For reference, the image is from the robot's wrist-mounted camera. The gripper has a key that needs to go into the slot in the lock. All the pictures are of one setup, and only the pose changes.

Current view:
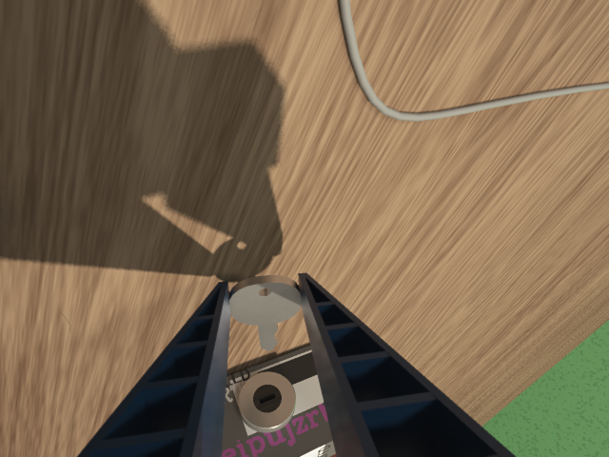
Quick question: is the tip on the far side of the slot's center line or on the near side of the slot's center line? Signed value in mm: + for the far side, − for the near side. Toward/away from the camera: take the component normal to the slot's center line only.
0

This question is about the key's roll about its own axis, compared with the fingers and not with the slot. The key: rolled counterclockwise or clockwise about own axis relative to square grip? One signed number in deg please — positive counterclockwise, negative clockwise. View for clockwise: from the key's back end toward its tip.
0

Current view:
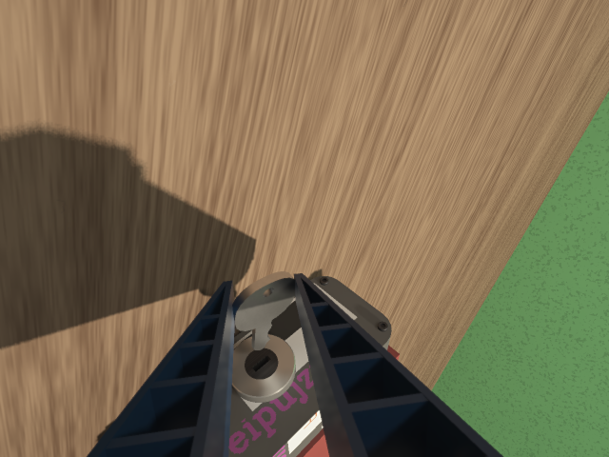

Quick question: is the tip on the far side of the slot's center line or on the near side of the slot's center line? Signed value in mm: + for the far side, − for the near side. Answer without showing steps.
4

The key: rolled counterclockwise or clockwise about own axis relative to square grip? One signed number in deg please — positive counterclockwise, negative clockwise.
27

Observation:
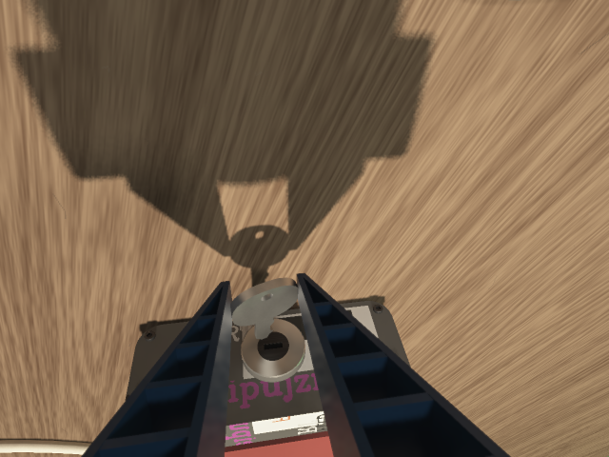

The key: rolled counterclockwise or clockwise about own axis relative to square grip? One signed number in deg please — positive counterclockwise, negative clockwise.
16

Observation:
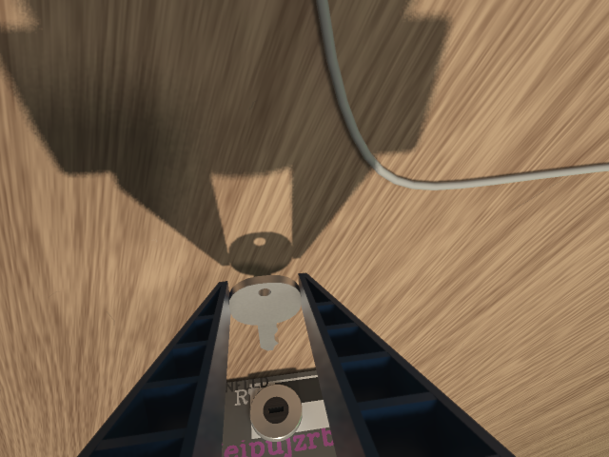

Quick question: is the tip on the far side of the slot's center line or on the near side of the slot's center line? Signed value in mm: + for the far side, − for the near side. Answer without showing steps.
0

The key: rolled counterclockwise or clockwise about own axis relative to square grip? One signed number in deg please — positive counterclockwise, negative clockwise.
0

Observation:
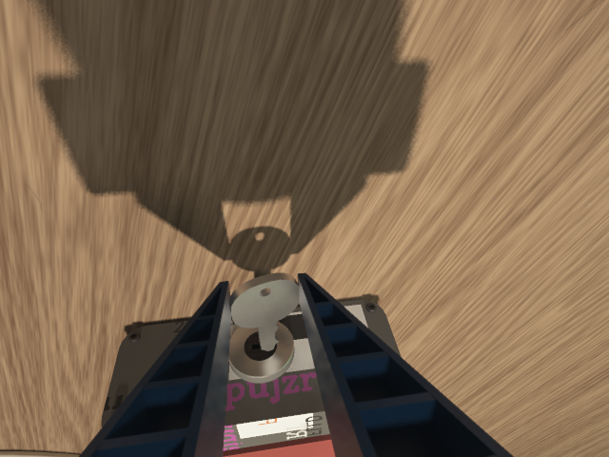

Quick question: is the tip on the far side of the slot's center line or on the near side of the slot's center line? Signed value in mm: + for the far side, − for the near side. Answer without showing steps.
-3

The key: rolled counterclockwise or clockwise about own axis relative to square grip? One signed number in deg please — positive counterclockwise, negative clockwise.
13

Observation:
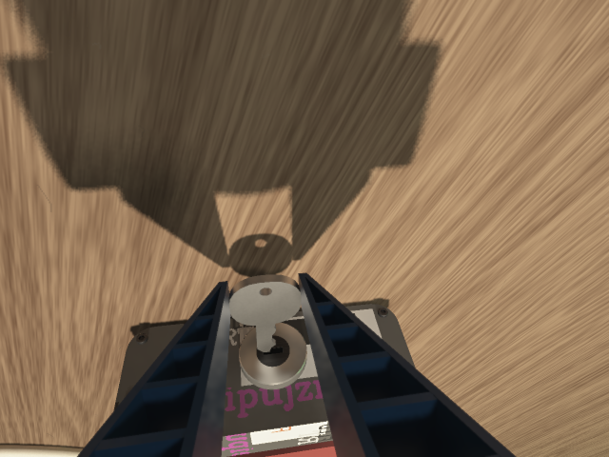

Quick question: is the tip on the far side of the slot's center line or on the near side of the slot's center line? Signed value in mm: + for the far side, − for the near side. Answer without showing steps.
0

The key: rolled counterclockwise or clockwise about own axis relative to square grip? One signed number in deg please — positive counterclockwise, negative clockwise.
1

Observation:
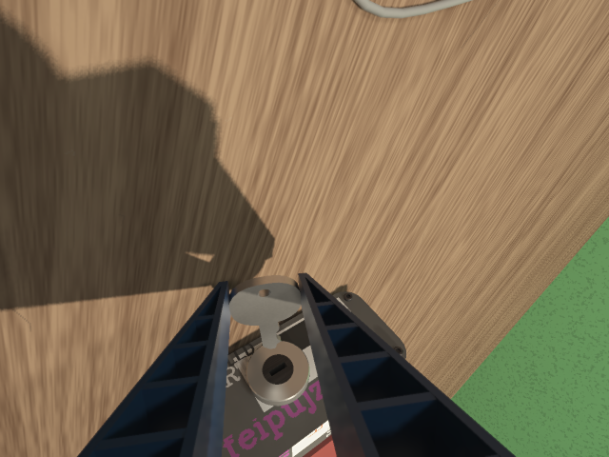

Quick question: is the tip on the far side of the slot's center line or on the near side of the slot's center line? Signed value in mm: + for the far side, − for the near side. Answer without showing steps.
1

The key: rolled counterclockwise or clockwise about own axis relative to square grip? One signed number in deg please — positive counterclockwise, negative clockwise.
4

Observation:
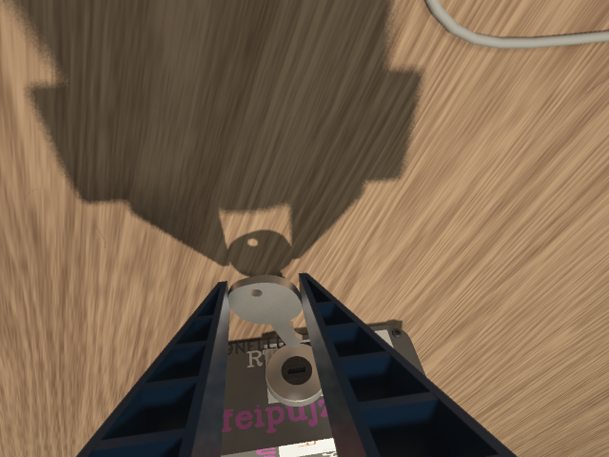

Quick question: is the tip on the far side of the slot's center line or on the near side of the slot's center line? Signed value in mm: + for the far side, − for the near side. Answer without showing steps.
-1

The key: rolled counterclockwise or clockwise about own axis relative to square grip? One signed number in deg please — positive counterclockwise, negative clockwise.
-10
